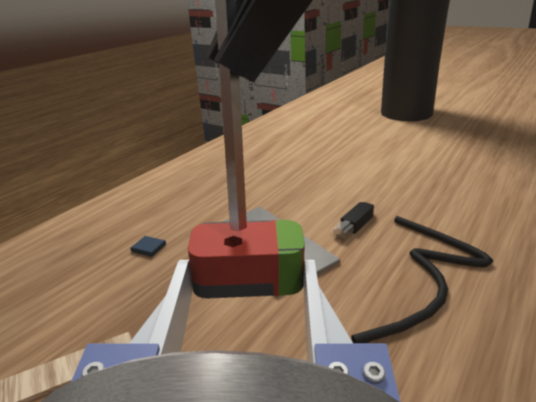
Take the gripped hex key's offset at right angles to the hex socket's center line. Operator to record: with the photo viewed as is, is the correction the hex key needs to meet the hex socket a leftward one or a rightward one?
Leftward
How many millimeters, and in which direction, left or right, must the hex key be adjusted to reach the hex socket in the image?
2 mm, left
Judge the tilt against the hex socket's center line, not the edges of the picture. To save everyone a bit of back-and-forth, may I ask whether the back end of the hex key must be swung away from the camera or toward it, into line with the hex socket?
Toward
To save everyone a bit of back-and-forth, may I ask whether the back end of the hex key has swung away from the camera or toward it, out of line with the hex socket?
Away
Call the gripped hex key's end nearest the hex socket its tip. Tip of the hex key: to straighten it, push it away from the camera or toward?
Away
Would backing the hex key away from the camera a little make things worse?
Yes
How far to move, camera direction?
3 mm toward the camera.
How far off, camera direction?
3 mm too far from the camera.
